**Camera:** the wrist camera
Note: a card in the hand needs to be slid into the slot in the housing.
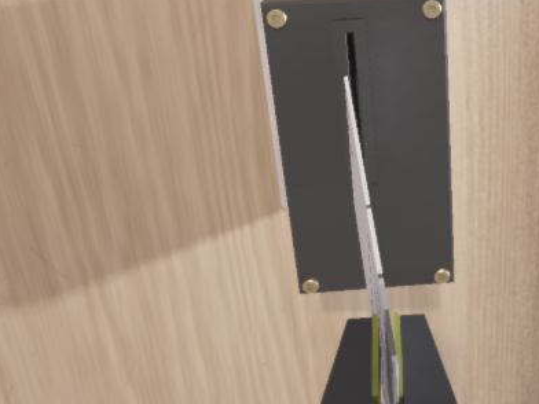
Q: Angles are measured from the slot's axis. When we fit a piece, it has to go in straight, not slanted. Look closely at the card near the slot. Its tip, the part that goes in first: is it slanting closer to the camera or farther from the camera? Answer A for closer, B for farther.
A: A
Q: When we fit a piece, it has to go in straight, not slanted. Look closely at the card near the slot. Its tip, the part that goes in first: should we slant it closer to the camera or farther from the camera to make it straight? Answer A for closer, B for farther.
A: B
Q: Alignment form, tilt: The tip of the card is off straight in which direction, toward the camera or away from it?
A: The tip is off straight by 16° toward the camera.
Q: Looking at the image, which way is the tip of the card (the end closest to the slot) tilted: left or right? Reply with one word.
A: left
